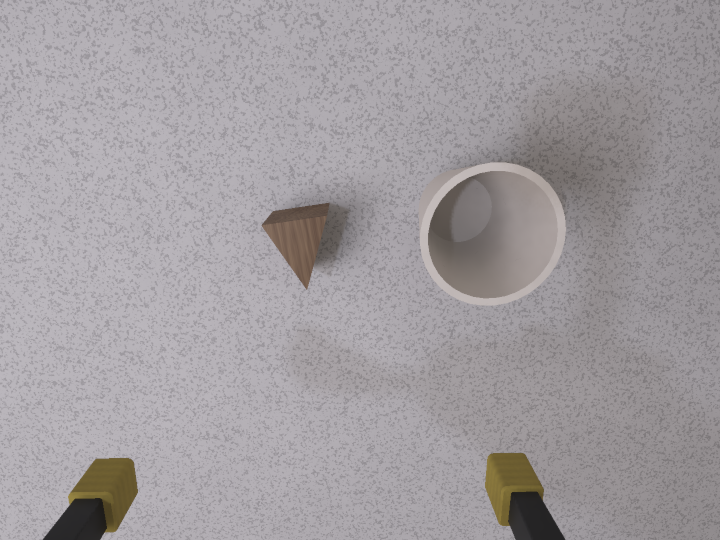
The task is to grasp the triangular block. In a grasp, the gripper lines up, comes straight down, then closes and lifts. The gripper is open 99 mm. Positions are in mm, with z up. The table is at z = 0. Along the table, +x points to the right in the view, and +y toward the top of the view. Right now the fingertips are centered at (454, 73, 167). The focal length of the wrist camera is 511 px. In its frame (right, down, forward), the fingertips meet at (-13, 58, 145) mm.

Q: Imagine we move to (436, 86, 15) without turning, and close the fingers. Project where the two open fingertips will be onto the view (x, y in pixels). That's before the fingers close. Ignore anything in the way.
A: (209, 275) and (385, 275)

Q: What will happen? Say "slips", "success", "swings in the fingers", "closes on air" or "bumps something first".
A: success
